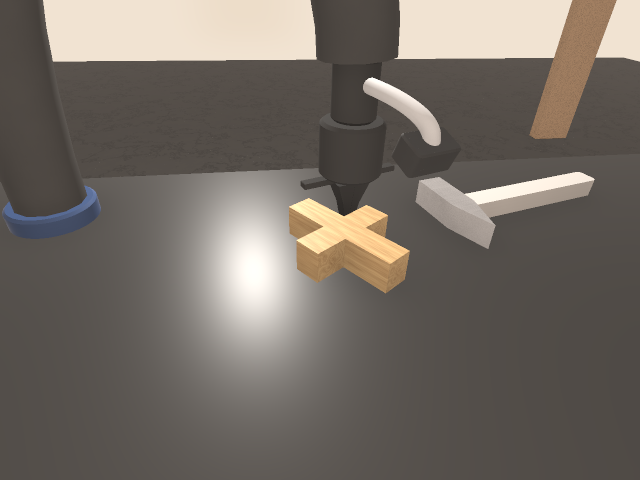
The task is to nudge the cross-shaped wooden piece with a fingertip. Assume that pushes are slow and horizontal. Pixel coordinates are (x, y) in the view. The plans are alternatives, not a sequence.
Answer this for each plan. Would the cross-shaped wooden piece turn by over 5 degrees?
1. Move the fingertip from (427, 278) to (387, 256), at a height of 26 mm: No
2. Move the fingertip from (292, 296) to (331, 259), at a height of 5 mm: No
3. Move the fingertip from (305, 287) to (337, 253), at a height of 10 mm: No
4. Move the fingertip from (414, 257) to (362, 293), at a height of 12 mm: Yes
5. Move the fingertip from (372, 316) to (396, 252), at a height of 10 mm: Yes
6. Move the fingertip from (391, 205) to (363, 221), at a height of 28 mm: No
